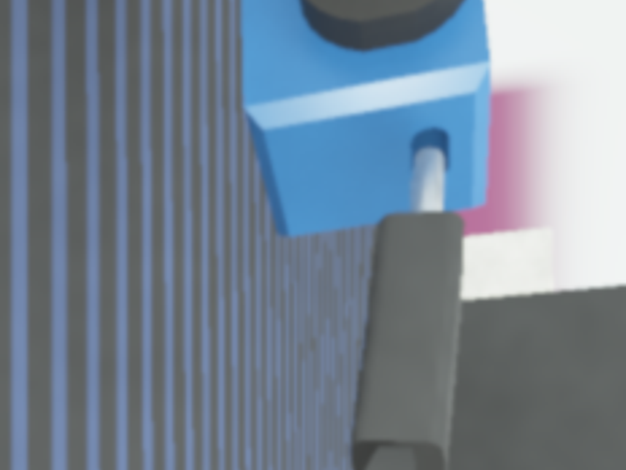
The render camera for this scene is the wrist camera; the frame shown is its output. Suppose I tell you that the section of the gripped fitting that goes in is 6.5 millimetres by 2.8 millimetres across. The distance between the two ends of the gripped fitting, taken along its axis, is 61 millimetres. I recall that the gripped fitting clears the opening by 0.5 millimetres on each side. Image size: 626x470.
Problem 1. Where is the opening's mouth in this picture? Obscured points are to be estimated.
[430, 154]
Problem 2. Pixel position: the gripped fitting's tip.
[429, 172]
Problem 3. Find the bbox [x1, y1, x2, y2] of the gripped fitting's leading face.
[414, 146, 444, 196]
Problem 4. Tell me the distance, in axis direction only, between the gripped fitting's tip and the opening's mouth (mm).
2.2
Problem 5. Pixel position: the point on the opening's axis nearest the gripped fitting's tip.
[431, 172]
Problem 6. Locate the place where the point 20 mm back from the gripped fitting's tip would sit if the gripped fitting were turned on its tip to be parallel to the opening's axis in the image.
[445, 351]
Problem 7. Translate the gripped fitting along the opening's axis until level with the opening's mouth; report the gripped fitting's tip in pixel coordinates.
[428, 154]
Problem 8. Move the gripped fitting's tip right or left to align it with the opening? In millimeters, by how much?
0.2 mm right
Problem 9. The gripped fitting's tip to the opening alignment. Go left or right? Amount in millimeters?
0.2 mm right
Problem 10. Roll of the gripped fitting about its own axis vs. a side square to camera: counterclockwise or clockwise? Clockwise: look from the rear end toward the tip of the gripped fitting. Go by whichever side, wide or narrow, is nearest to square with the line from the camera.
Counterclockwise
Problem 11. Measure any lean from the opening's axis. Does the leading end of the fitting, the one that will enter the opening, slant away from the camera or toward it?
away
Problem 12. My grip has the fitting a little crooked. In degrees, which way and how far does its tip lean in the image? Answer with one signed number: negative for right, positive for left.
-8°
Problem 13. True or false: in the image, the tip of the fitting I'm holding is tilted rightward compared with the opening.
True
